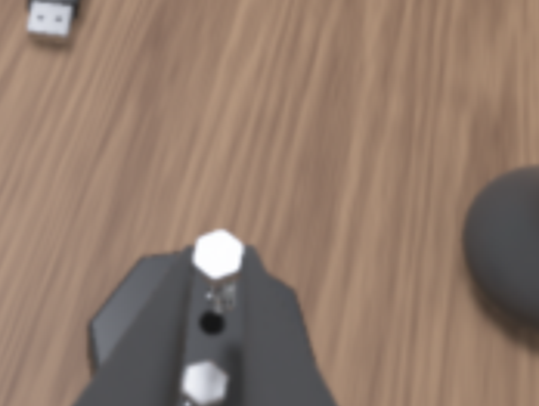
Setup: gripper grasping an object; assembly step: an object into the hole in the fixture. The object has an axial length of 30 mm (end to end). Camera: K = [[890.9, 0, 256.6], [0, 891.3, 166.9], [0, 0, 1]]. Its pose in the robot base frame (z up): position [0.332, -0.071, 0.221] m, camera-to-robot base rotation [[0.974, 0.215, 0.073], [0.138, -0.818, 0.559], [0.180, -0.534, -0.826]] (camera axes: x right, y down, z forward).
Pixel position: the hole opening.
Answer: [212, 322]
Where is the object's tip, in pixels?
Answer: [222, 301]
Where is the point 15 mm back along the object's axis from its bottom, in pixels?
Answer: [220, 279]
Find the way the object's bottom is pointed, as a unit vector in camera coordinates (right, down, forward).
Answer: [-0.01, 0.44, 0.90]
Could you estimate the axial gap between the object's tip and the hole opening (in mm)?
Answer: 18.2
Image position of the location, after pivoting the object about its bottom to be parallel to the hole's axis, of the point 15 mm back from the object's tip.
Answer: [232, 272]
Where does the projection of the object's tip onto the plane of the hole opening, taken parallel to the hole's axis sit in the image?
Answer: [211, 331]
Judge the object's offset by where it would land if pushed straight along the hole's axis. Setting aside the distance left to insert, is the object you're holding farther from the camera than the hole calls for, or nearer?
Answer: Nearer
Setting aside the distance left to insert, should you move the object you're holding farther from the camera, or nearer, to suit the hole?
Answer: Farther
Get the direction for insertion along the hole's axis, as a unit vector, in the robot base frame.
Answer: [0.00, 0.00, -1.00]
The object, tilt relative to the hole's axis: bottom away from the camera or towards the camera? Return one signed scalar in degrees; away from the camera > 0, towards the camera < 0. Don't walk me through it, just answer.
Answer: 9
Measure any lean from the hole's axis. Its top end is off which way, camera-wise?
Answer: Toward the camera.
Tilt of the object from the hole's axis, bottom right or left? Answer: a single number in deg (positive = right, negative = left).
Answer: 7
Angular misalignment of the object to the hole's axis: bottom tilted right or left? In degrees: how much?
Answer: 7 degrees right
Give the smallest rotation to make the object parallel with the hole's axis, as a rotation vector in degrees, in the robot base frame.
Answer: [-8, 9, 0]
